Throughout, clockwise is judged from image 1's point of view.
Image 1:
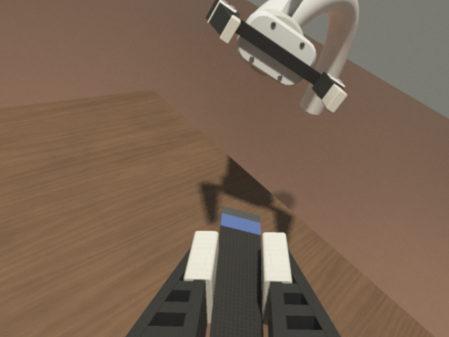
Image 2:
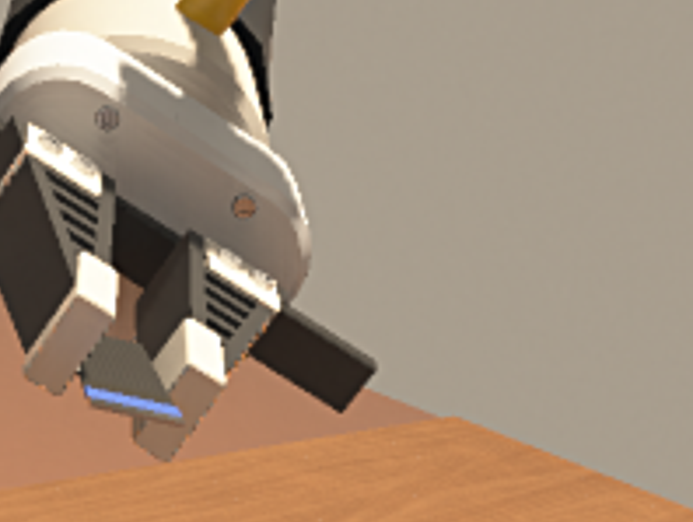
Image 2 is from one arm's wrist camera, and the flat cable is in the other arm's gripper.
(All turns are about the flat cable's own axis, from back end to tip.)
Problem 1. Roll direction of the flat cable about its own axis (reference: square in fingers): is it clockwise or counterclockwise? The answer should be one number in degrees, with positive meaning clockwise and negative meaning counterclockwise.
19
